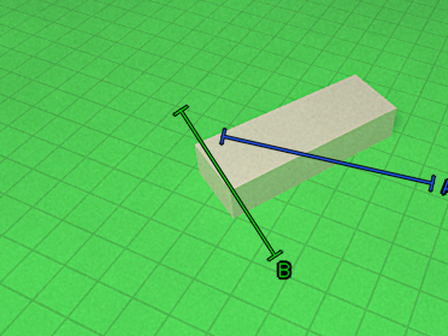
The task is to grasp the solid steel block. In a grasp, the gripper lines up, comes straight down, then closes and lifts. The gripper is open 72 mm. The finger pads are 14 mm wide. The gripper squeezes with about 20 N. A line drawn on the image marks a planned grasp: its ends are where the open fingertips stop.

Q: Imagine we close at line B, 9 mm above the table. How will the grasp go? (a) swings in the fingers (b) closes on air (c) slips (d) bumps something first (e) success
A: e
